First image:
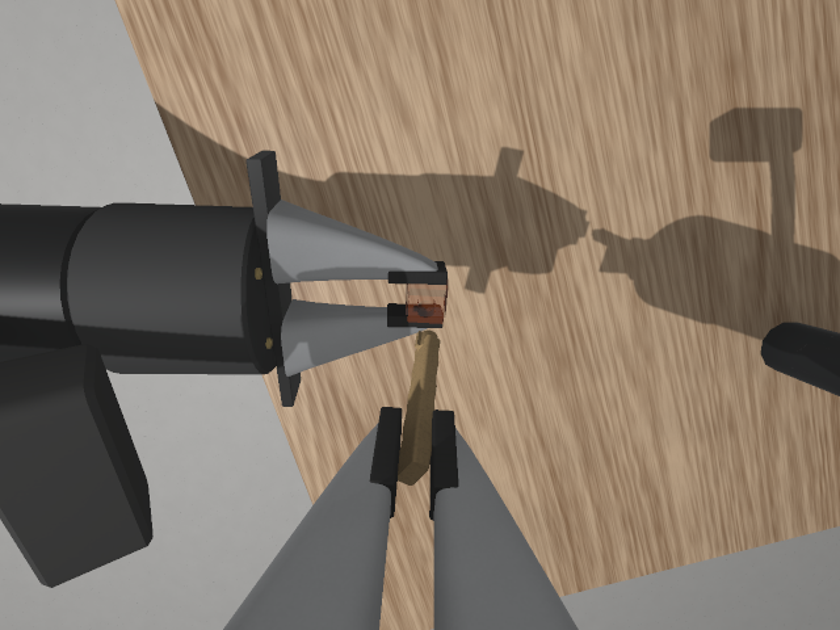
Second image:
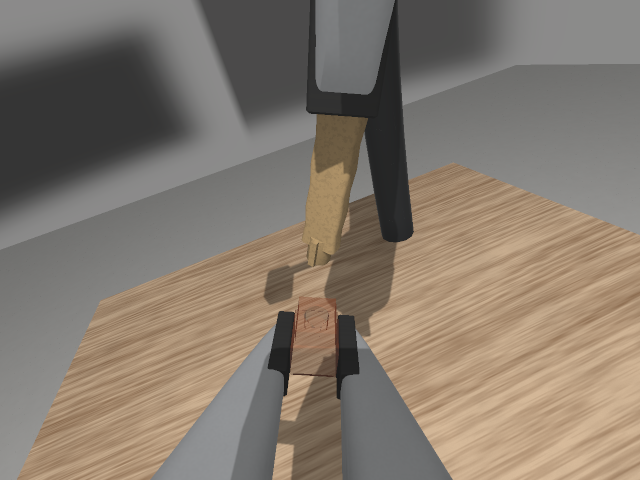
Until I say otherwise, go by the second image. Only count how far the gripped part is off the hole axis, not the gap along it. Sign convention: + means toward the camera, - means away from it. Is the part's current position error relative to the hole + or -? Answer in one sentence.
The error is -.
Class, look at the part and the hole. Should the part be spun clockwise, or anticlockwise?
anticlockwise
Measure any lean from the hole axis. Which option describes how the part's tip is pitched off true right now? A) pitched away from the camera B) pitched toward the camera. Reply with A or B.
A
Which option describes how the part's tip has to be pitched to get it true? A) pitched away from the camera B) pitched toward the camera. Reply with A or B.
B
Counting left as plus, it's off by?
1 mm
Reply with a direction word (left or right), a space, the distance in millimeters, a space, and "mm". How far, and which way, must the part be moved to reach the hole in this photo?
right 1 mm
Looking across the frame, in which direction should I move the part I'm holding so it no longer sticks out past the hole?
To the right.
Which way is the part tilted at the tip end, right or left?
Left
